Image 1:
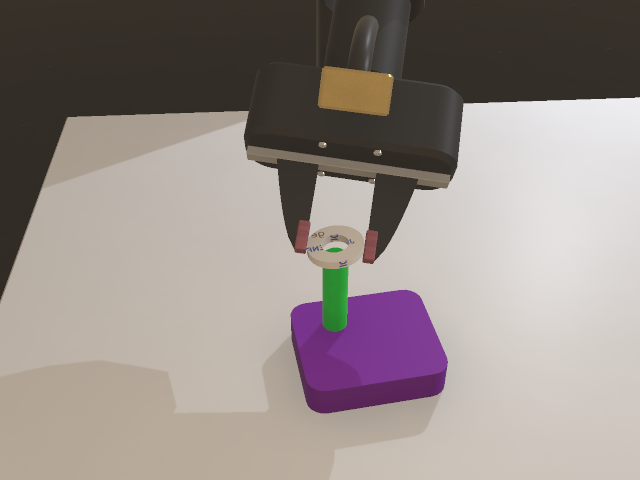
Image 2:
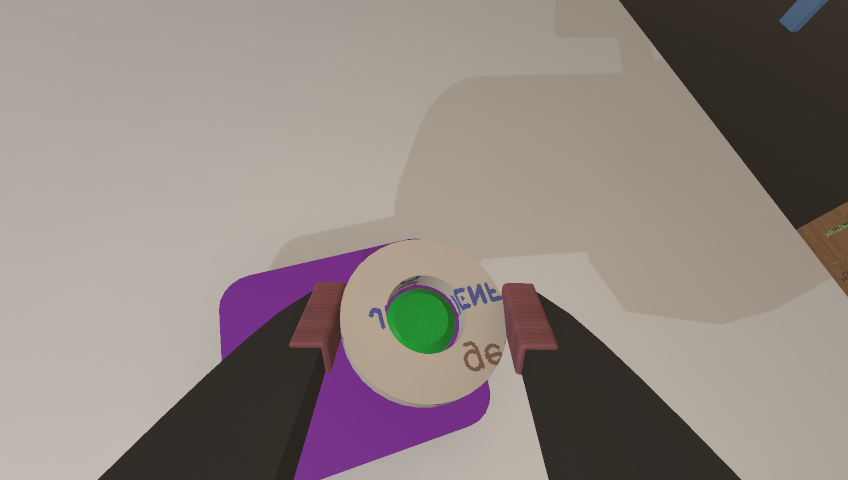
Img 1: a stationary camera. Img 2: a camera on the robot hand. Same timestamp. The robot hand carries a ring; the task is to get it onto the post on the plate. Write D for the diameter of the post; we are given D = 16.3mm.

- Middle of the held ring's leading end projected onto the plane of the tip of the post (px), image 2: (421, 323)
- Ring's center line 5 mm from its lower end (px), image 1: (335, 244)
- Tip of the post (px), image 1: (335, 253)
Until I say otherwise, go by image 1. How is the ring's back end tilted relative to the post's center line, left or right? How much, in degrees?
Left, 6 deg
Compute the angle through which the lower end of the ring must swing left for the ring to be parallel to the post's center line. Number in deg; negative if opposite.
6
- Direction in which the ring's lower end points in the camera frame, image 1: [0.10, 0.77, 0.63]
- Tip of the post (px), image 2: (421, 318)
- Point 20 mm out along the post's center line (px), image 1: (335, 228)
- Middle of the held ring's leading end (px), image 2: (421, 320)
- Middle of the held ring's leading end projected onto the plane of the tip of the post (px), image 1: (335, 252)
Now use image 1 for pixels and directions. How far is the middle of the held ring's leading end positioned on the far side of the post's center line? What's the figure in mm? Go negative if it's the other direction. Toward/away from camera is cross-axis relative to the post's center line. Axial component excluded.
1.1
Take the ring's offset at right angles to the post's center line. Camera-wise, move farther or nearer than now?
Nearer
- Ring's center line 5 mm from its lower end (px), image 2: (426, 313)
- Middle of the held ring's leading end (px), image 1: (335, 250)
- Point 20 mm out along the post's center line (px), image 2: (430, 283)
